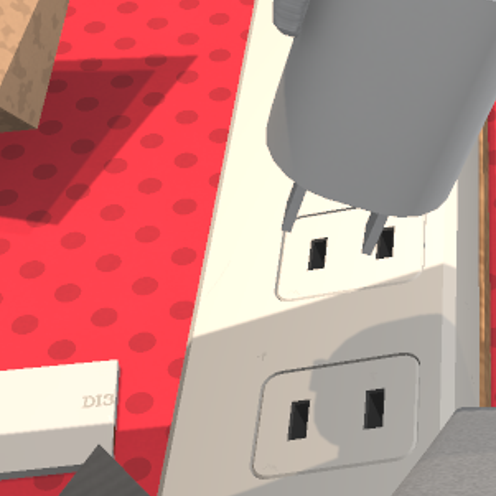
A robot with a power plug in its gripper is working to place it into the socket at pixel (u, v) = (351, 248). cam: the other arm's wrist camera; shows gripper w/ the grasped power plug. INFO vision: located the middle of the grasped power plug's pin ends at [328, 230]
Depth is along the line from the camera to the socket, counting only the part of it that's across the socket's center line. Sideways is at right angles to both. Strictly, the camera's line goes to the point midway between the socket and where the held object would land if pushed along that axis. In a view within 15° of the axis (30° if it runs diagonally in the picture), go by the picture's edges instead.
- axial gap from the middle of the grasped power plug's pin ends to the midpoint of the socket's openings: 26 mm
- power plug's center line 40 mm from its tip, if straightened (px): [236, 17]
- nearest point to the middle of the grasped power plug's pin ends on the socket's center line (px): [306, 140]
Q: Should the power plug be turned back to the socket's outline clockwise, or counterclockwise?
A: counterclockwise
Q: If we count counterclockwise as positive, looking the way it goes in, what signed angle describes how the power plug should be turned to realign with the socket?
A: 3°
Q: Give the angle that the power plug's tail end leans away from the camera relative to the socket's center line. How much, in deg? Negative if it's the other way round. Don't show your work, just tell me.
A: -14
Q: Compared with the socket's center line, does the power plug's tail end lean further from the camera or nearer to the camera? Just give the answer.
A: nearer
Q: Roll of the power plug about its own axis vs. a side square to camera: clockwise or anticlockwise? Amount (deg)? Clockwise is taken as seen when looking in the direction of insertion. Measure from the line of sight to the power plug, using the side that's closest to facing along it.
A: anticlockwise, 9 deg
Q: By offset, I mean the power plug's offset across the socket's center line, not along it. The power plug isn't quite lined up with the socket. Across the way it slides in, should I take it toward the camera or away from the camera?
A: away
